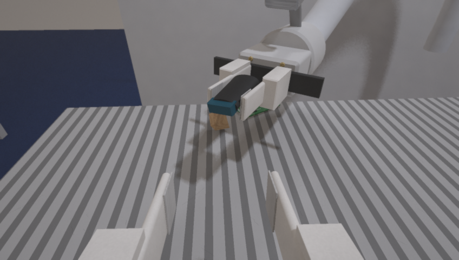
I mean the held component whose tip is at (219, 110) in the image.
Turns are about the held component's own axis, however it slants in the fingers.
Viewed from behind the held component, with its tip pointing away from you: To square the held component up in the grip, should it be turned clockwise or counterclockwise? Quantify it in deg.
7.8° counterclockwise

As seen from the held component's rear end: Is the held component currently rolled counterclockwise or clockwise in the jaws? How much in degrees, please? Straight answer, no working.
7.8° clockwise
